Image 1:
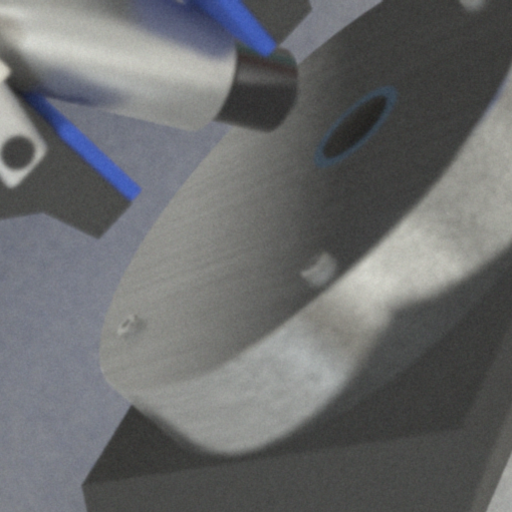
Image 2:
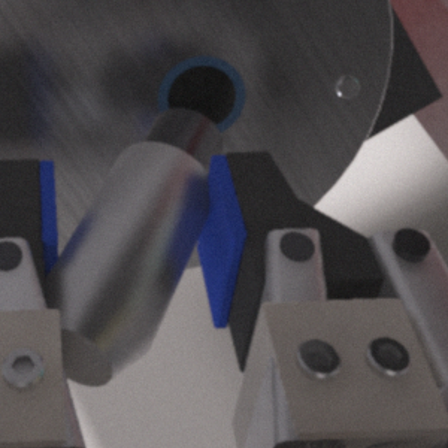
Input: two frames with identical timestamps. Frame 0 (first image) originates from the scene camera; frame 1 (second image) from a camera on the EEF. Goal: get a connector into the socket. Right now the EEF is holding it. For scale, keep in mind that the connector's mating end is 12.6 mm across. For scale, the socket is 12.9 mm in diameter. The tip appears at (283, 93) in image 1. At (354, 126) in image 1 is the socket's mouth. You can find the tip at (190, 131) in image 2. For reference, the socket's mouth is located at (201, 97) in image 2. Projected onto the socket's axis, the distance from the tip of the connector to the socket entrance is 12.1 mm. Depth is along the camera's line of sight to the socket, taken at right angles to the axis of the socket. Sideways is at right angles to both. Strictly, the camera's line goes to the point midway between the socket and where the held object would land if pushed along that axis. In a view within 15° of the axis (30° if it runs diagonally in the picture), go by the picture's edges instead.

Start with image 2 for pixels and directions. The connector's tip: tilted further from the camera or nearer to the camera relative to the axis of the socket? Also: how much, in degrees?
2 deg nearer
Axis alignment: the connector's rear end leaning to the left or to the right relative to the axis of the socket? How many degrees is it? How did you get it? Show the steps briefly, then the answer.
Tip at (190, 131)
30 mm back along its center line: (128, 252)
If it were straight, that would be at (232, 216)
The difference has a component of 111.8 px to the left
At about 6.93 px/mm, that's 111.8 / 6.93 = 16.1 mm
Its rear end leans asin(16.1 / 30) = 32° that way, so its tip points to the right
So: 32 deg left
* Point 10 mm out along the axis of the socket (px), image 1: (310, 80)
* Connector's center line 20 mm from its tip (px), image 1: (165, 62)
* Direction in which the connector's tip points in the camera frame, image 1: [0.84, 0.13, 0.52]
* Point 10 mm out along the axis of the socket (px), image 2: (213, 118)
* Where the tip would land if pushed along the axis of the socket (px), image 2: (178, 105)
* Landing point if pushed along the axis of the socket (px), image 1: (338, 149)
